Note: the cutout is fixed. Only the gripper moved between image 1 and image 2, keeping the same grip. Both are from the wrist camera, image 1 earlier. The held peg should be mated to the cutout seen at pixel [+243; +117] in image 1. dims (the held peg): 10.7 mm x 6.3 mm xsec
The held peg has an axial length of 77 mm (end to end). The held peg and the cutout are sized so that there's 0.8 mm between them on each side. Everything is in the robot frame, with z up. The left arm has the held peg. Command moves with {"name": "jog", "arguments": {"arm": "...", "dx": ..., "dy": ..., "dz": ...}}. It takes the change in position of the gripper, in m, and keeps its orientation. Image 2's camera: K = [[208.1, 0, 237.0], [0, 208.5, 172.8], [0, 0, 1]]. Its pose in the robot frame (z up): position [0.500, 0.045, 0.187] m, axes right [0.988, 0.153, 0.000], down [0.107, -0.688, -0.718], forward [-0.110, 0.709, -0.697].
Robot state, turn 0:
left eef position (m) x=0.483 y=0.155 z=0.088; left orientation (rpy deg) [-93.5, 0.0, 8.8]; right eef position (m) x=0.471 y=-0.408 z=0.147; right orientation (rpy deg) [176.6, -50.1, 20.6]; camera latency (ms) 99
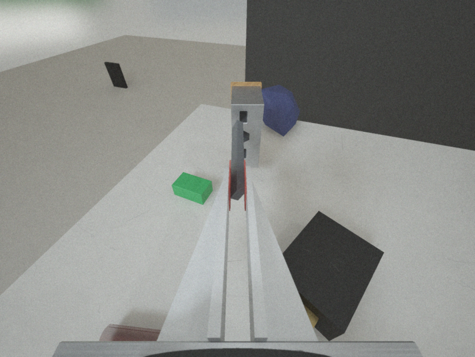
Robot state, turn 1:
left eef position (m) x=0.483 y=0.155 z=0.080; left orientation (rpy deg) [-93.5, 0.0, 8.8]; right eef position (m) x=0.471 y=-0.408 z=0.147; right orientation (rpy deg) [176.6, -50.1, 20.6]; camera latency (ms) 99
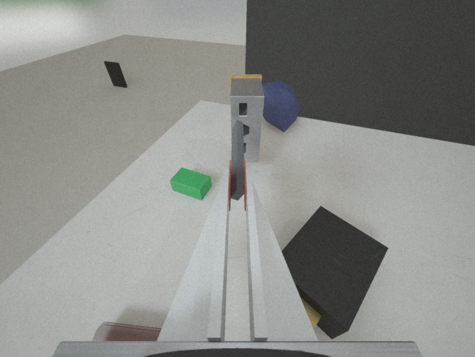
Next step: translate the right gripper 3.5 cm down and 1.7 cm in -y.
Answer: {"name": "jog", "arguments": {"arm": "right", "dx": 0.000, "dy": -0.017, "dz": -0.035}}
